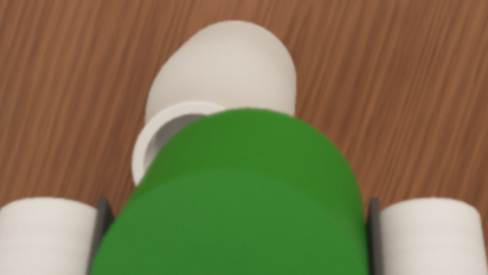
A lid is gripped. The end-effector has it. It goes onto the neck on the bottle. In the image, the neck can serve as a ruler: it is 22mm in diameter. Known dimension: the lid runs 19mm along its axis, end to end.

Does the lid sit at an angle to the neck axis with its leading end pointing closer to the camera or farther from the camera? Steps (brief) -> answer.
If it were straight, the lid would be seen about 21° from end-on
It's seen about 26° from end-on
Its tail end leans 26 - 21 = 5° farther from the camera, so its leading end points closer to the camera
Final answer: closer
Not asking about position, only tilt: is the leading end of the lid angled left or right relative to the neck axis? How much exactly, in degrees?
right, 1°
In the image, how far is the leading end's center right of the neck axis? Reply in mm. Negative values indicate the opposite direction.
10.0
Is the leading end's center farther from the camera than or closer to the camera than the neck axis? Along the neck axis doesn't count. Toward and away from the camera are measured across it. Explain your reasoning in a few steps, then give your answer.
Leading end at (250, 218), neck at (195, 165)
Gap along the axis ≈ 41.8 mm
Pushed straight on, it lands at (268, 129)
Its miss has a component of 58.3 px closer to the camera
Scale that way ≈ 5.82 px/mm
Offset = 58.3 / 5.82 = 10.0 mm
Final answer: closer
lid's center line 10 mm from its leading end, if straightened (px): (243, 253)
